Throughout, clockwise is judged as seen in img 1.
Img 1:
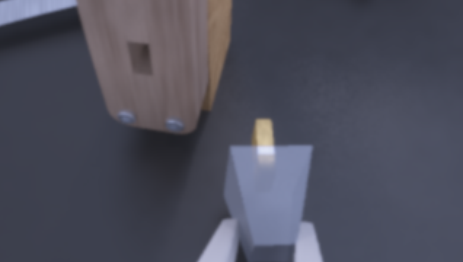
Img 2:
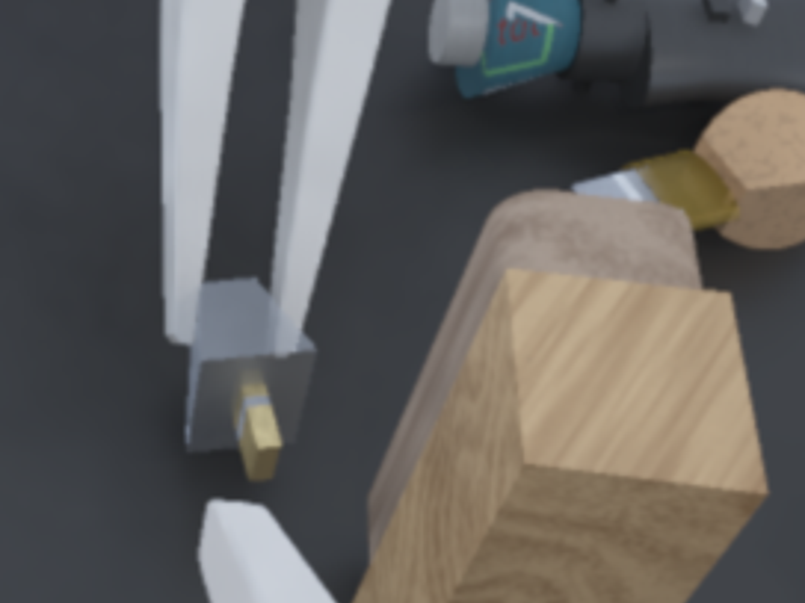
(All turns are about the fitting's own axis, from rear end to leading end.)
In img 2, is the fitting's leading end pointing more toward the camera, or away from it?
Toward
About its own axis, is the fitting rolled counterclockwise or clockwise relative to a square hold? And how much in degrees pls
Clockwise, 10°
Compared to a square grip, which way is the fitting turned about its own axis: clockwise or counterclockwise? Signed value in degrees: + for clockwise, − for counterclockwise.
10
